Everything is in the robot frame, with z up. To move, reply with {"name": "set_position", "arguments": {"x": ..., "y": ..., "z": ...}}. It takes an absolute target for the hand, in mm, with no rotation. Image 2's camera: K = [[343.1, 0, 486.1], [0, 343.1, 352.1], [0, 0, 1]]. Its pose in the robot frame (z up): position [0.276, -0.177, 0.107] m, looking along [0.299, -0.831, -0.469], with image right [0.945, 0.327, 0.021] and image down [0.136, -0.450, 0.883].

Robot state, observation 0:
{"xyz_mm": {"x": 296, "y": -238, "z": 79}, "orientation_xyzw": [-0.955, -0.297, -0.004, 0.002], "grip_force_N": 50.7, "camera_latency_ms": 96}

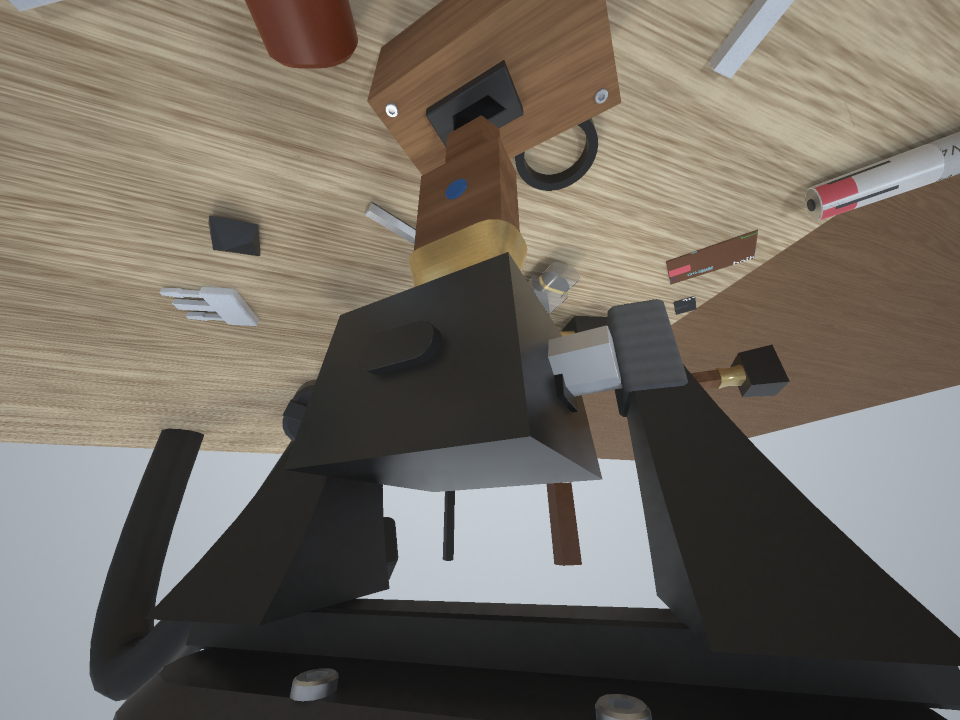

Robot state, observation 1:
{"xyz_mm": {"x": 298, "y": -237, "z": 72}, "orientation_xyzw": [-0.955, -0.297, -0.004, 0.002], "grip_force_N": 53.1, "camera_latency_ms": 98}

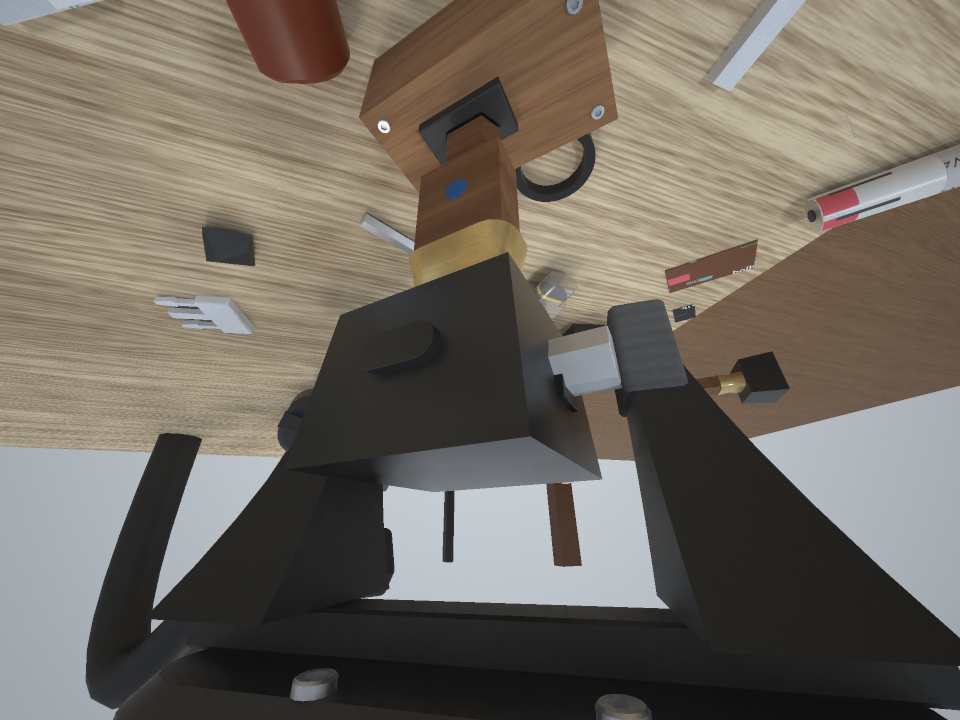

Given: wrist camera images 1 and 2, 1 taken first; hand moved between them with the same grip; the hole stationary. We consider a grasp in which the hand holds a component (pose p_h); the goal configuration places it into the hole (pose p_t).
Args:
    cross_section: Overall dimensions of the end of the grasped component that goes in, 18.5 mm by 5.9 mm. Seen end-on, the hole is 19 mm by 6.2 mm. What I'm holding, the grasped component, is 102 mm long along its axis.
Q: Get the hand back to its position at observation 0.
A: {"name": "set_position", "arguments": {"x": 296, "y": -238, "z": 79}}
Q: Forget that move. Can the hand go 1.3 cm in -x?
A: {"name": "set_position", "arguments": {"x": 285, "y": -237, "z": 72}}
